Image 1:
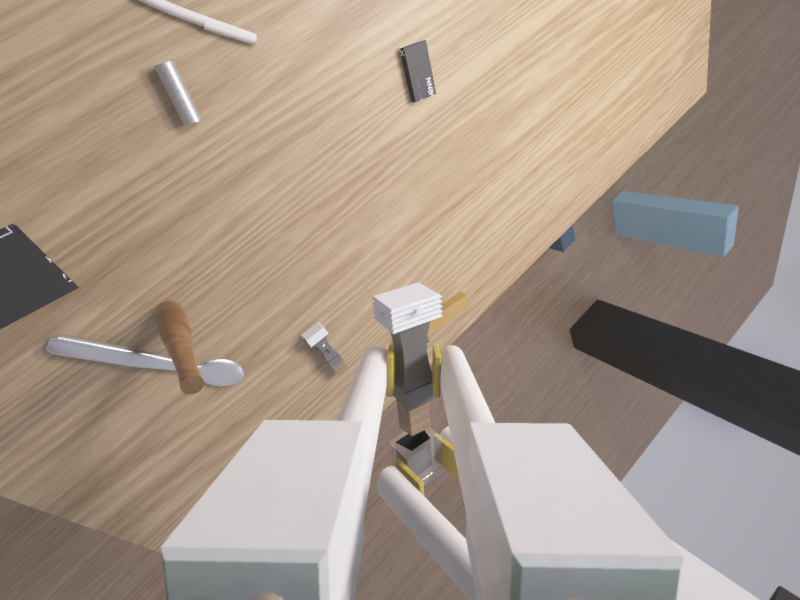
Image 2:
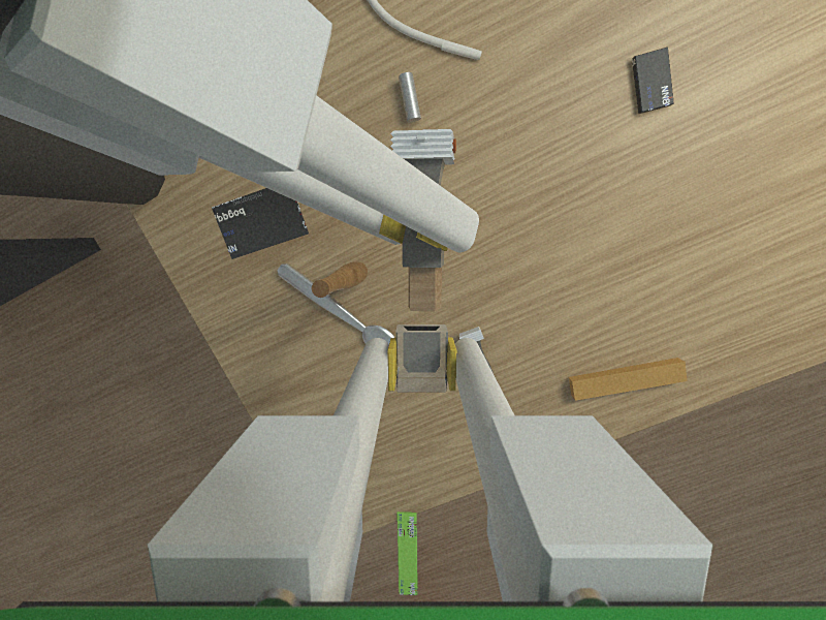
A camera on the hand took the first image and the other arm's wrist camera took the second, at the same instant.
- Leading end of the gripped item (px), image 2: (423, 309)
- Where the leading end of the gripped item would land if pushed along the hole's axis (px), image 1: (417, 439)
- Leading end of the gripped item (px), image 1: (416, 426)
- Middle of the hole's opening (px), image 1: (414, 439)
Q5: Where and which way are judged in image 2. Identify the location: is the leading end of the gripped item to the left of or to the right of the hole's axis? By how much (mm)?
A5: 1 mm right
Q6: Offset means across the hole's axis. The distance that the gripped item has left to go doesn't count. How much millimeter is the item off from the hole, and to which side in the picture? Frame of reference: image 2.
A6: 1 mm to the right
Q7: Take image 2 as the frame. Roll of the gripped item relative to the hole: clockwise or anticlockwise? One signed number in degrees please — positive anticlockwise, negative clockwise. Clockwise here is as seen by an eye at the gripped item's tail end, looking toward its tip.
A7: -8
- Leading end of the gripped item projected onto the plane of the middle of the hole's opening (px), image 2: (423, 329)
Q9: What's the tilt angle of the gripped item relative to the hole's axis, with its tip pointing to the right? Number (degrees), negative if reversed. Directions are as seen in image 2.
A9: 0
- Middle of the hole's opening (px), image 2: (421, 328)
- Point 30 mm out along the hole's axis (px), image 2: (421, 255)
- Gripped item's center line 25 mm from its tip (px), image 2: (423, 247)
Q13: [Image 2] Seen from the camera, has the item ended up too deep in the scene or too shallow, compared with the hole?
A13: Too shallow
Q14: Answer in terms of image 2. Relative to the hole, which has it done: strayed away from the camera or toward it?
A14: toward
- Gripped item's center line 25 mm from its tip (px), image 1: (413, 382)
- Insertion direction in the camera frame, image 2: [0.00, 0.98, 0.20]
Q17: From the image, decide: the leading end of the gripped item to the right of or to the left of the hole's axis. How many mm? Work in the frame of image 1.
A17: 1 mm right
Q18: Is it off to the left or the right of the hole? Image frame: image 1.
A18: right
